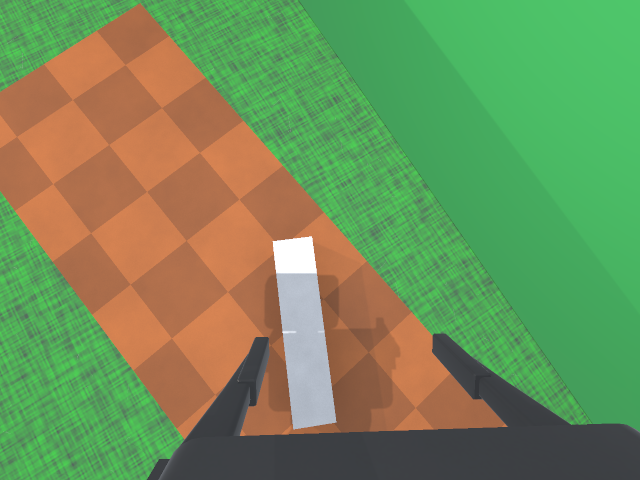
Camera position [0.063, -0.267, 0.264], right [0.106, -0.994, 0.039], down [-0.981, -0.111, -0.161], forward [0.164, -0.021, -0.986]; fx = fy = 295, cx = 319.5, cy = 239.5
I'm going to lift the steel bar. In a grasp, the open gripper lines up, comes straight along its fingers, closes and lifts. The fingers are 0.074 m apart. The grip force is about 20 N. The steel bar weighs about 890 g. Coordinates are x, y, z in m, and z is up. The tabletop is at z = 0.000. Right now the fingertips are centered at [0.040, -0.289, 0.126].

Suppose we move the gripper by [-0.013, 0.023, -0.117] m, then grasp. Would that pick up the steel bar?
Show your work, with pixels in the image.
Open fingertips: [258, 331] and [346, 330]
Their height above the table: 0.009 m
Way in: clear.
The fingers overlap it by 0.017 m from their tips.
Width at the pads: 0.033 m
Once gripped, the pads press on it about 5° from head-on.
Weight: about 890 g
Center of mass: [303, 325]
The pads can hold that.
Answer: Yes.

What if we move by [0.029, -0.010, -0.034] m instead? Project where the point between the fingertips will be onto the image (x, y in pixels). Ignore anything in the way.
[365, 283]

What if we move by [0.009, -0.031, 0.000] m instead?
[420, 331]
